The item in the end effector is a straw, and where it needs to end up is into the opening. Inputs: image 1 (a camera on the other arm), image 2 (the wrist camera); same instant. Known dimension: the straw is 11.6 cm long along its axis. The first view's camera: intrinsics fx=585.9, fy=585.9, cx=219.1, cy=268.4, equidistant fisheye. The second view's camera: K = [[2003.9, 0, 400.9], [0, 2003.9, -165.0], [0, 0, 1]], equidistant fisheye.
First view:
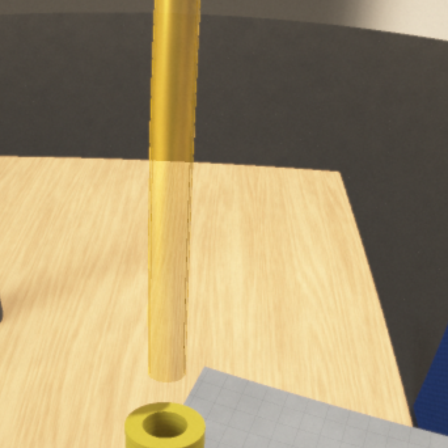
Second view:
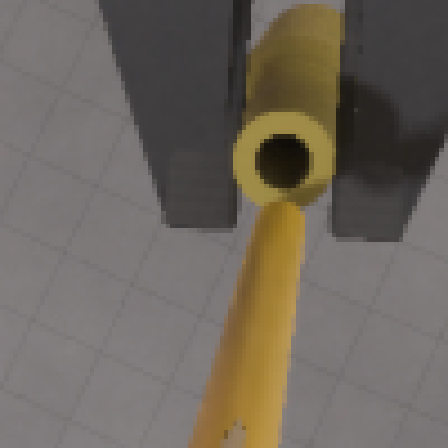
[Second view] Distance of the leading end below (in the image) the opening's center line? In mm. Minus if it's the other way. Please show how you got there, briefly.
Leading end at (280,224), opening at (283,161)
Gap along the axis ≈ 3.7 mm
Pushed straight in, it lands at (281,218)
Its miss has a component of 57.0 px down in the image
Scale that way ≈ 11.41 px/mm
Offset = 57.0 / 11.41 = 5.0 mm
Answer: 5.0

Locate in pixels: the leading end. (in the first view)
(166,372)

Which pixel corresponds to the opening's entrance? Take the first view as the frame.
(164,424)

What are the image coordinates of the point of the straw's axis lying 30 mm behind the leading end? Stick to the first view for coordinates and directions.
(173,99)

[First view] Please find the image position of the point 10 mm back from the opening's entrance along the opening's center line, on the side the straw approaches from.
(165,344)

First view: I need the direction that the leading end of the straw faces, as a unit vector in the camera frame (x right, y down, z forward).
[-0.05, 0.93, 0.36]

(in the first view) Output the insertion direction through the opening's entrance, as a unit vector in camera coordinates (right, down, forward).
[-0.05, 0.93, 0.36]

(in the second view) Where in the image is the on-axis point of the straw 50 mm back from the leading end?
(254,348)

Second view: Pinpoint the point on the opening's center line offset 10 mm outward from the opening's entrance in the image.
(279,176)

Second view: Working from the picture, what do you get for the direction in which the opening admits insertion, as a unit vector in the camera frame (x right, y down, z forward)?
[-0.03, 0.04, 1.00]

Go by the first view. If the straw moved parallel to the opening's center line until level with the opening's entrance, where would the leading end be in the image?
(166,399)
